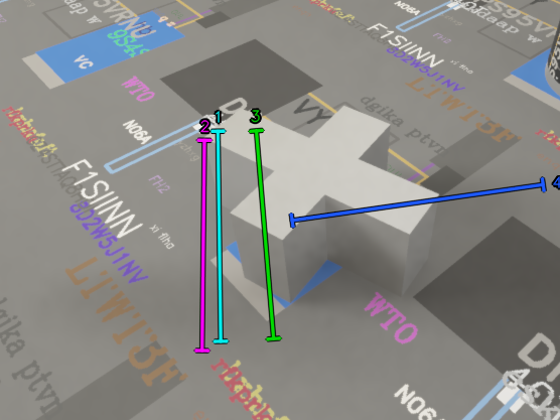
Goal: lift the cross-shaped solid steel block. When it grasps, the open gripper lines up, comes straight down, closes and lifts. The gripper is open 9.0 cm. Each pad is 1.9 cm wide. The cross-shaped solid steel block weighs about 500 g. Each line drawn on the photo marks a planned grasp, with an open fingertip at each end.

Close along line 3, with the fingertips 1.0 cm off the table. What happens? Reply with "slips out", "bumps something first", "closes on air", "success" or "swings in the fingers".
success
